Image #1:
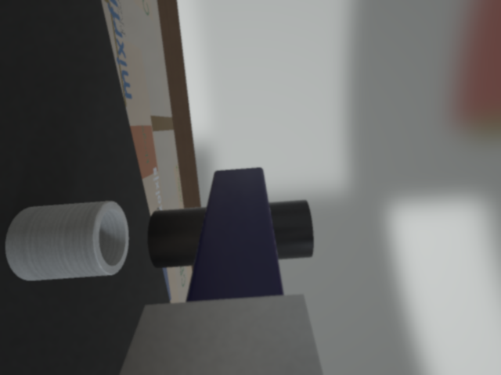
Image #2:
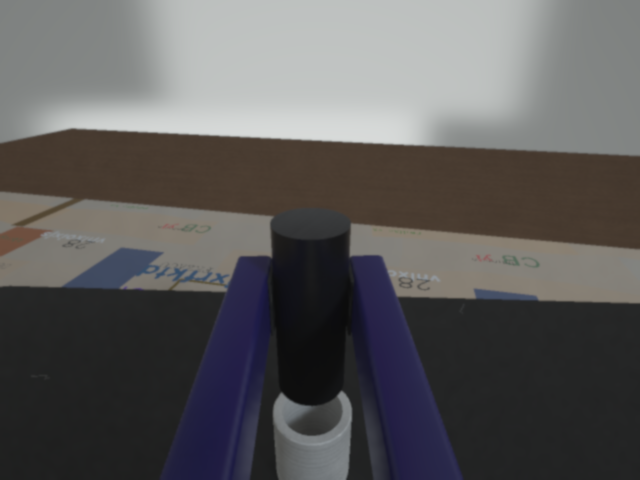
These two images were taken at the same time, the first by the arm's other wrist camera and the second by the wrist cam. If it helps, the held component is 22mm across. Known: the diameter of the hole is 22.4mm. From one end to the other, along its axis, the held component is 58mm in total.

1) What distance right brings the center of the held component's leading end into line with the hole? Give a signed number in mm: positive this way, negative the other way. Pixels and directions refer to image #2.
0.4
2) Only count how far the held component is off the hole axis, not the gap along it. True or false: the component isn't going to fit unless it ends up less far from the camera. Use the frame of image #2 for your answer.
False
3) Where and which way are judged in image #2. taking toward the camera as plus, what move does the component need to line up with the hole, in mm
-4.1 mm
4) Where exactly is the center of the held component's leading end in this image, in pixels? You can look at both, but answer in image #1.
(157, 239)
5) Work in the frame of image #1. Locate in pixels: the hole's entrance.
(113, 237)
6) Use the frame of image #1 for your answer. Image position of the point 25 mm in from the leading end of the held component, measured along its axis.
(222, 234)
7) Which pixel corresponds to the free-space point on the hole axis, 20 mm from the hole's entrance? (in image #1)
(163, 233)
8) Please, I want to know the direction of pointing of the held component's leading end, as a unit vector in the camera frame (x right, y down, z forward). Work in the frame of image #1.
[-1.00, 0.08, 0.02]
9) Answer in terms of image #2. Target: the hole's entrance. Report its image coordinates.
(312, 409)
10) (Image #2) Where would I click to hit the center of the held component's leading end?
(311, 379)
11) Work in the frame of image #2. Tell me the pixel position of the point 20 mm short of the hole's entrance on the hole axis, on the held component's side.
(312, 368)
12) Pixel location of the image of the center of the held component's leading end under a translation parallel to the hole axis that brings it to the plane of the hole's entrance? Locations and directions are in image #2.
(311, 418)
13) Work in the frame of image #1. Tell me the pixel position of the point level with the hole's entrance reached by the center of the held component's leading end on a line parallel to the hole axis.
(109, 242)
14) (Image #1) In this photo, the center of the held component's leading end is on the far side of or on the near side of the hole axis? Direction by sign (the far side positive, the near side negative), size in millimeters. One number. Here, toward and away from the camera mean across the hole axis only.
-3.6
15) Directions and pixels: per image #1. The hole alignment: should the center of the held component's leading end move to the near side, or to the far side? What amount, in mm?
3.6 mm to the far side
